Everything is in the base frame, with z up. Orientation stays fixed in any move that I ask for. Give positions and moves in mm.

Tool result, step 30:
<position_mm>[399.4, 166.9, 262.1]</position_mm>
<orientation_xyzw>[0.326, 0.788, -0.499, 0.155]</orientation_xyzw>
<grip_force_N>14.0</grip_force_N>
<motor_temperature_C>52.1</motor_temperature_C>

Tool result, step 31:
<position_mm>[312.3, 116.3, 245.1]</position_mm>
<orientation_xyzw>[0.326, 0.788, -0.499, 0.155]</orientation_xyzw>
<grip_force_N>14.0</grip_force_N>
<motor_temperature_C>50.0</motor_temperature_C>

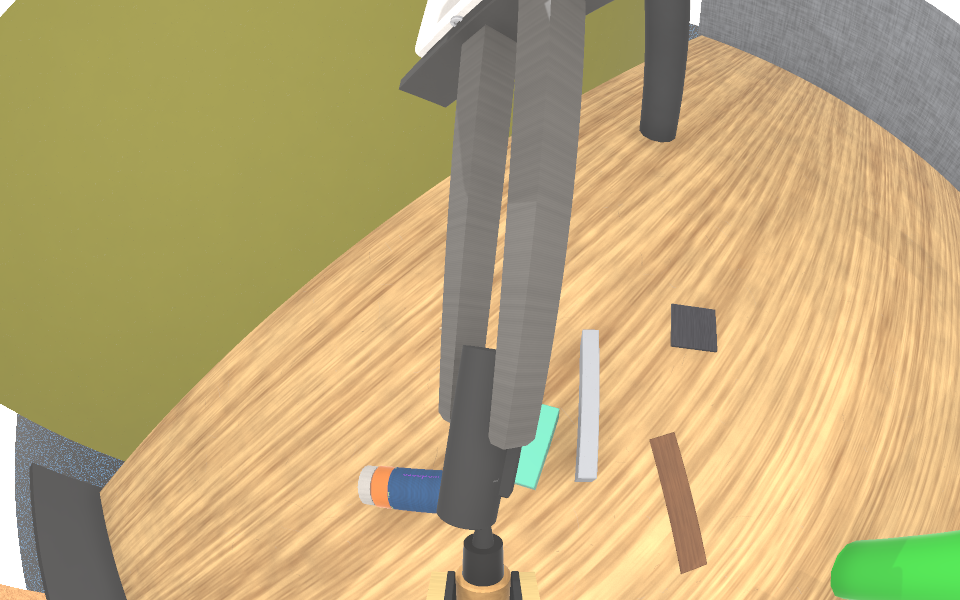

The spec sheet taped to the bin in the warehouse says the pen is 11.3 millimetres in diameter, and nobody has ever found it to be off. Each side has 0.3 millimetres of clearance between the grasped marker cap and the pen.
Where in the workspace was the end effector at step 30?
[399.4, 166.9, 262.1]

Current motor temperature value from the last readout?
50.0 C

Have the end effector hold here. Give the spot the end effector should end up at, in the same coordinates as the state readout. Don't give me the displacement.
[312.3, 116.3, 245.1]
